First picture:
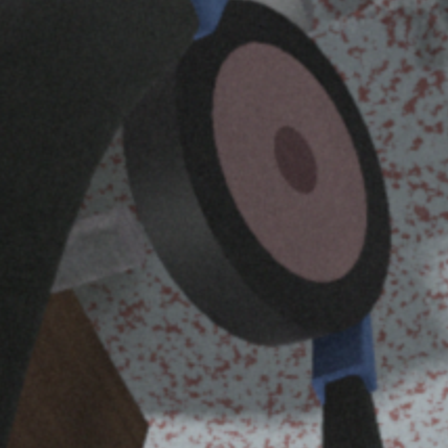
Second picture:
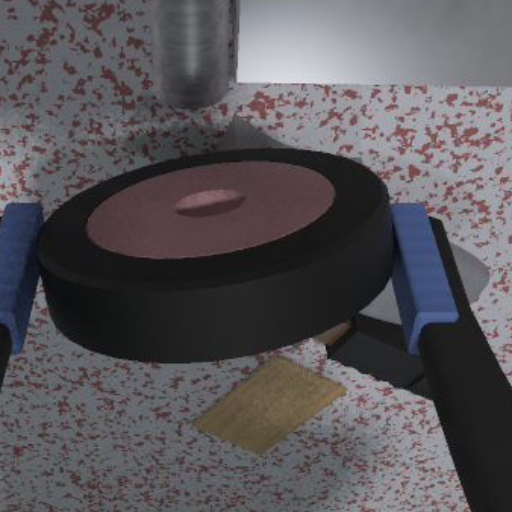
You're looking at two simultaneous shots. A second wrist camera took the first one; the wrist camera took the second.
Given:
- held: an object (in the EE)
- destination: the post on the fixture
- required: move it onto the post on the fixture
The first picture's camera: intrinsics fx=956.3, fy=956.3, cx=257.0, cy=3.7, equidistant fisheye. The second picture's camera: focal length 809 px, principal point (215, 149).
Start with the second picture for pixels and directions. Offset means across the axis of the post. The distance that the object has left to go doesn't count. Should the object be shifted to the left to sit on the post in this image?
Yes

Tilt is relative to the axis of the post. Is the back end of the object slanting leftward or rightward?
It slants rightward.

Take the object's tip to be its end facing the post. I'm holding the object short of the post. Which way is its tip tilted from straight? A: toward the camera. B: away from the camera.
B

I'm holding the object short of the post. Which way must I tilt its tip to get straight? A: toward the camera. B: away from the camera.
A

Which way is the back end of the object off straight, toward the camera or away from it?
Toward the camera, by 20°.
